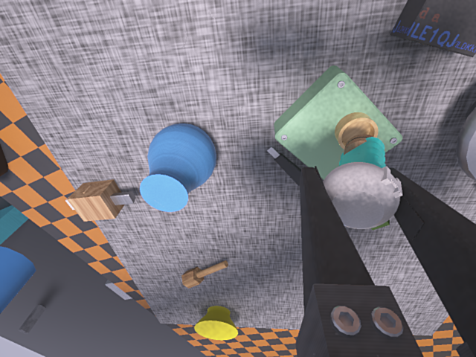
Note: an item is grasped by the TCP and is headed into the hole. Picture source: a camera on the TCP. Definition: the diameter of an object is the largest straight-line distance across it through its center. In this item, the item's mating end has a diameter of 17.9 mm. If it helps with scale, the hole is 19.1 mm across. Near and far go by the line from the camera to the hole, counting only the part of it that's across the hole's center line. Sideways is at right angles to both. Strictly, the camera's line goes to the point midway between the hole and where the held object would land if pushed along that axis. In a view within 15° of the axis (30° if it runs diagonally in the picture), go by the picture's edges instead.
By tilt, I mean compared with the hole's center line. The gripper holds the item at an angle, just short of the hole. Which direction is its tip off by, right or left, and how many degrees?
Right, 14.9 degrees

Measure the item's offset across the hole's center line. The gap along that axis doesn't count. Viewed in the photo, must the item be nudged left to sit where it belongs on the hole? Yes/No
No
